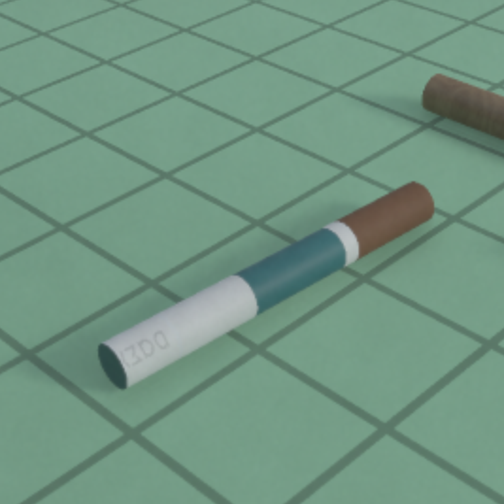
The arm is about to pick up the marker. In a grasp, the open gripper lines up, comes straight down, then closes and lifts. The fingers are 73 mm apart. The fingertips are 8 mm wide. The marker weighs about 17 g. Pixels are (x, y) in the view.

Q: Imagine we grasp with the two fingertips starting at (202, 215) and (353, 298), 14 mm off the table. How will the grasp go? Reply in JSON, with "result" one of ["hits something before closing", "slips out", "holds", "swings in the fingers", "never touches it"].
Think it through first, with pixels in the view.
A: Way in: clear.
The fingers overlap it by 2 mm from their tips.
They meet a corner or a slope.
That's too steep for friction to hold.
Answer: {"result": "slips out"}
